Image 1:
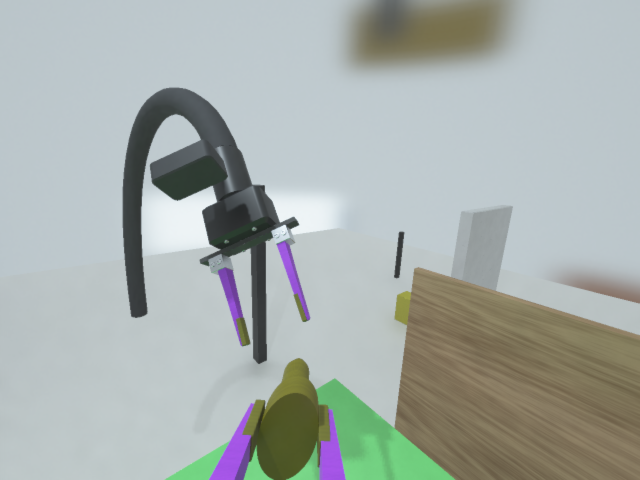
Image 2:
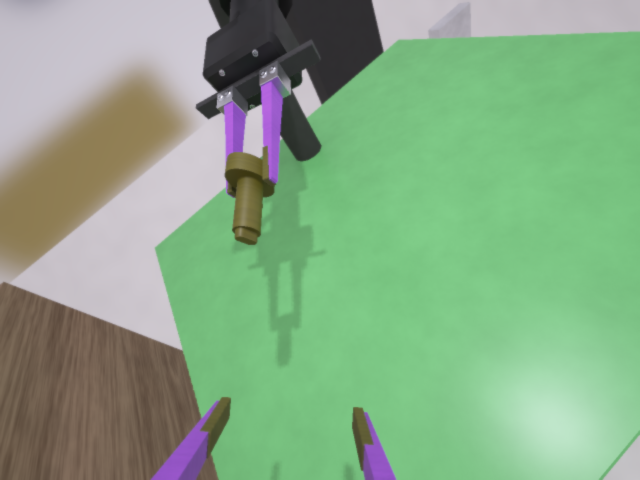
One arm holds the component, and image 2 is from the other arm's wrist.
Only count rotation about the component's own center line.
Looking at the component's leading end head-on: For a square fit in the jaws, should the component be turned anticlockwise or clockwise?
clockwise
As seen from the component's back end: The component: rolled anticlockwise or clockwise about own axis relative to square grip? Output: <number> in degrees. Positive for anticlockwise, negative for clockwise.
-14.1
